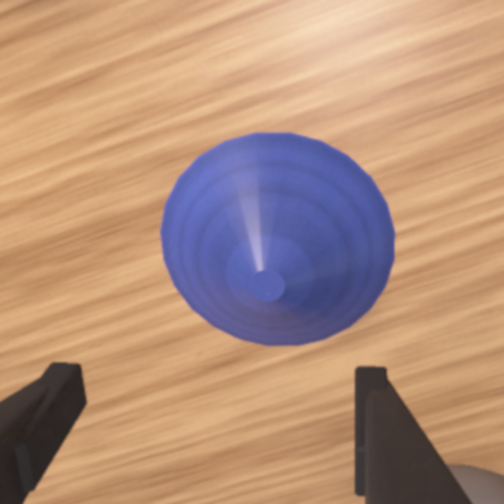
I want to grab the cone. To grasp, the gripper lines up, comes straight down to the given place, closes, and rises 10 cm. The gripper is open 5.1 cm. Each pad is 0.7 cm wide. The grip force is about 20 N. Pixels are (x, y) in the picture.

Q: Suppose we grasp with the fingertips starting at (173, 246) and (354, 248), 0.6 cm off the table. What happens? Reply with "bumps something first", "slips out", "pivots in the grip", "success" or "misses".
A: bumps something first
